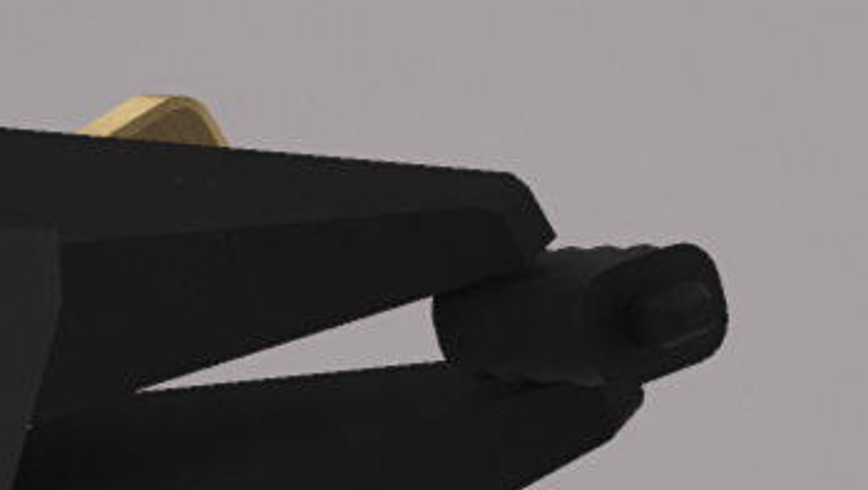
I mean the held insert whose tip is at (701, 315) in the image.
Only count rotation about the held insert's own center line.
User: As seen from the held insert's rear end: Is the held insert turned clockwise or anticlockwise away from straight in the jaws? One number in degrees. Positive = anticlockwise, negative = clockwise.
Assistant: 17
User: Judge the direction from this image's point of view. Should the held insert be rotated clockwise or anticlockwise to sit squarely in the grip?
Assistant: Anticlockwise
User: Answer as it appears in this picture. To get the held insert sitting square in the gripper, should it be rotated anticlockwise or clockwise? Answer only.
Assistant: Anticlockwise
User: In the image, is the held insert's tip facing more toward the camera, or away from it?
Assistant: Toward
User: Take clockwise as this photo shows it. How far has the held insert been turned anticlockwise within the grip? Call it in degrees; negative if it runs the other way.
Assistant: -17
